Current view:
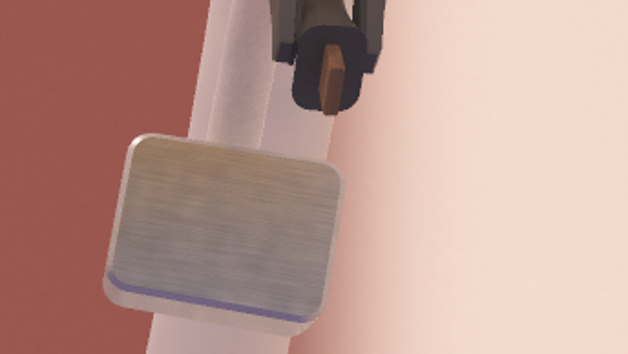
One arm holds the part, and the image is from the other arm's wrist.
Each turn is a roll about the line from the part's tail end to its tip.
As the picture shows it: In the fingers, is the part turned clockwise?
No
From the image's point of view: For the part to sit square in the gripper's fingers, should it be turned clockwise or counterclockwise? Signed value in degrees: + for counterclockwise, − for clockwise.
-4
